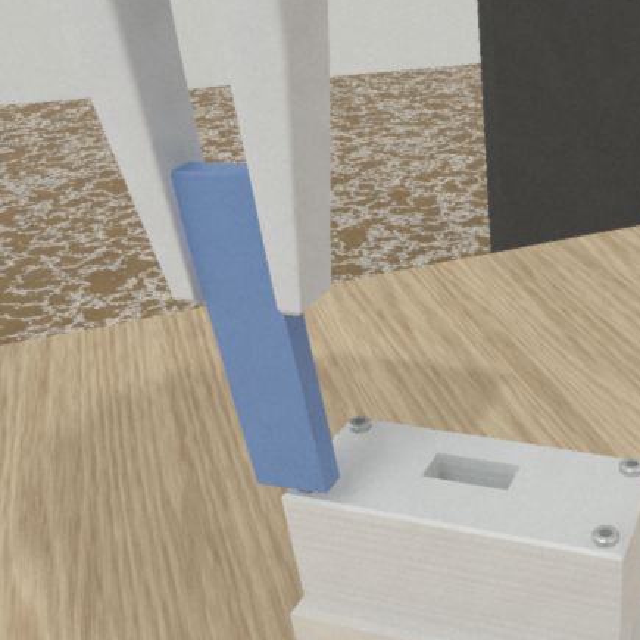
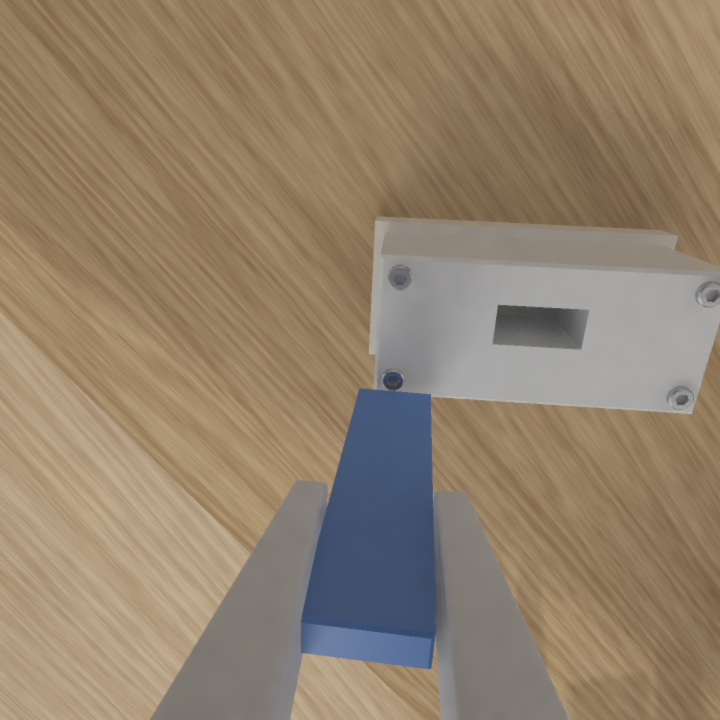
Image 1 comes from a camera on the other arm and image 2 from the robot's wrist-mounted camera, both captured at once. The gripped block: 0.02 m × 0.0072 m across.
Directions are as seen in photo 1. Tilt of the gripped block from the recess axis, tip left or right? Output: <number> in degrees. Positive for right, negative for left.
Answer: 2

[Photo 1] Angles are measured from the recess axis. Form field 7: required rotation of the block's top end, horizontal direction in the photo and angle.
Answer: Right, 2°

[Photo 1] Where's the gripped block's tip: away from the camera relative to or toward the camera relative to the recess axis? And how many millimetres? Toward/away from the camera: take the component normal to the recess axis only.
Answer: Toward, 0.9 mm

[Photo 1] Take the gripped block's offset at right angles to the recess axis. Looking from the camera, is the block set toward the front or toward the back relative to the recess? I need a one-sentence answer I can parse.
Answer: It is set toward the front.

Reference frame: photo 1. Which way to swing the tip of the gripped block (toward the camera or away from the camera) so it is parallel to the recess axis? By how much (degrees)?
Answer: Away, 1°
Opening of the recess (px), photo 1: (471, 470)
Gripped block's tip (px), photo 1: (299, 482)
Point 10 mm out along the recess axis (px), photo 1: (468, 439)
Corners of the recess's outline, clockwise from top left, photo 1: (437, 452), (520, 465), (507, 490), (421, 475)
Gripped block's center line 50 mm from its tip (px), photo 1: (252, 301)
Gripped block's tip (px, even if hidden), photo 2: (394, 401)
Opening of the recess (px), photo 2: (540, 327)
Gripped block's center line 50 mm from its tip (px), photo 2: (380, 514)
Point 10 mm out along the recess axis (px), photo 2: (549, 339)
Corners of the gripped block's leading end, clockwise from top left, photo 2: (361, 389), (428, 394), (426, 414), (360, 408)
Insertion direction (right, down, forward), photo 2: [0.07, -0.37, 0.93]
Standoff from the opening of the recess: 5.0 mm
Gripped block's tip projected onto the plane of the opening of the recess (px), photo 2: (394, 394)
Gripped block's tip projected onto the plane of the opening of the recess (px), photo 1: (302, 497)

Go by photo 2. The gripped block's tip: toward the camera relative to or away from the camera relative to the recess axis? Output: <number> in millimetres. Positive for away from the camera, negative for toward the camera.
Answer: 7.8

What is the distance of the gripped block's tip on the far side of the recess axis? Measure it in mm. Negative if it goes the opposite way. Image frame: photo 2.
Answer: 7.8
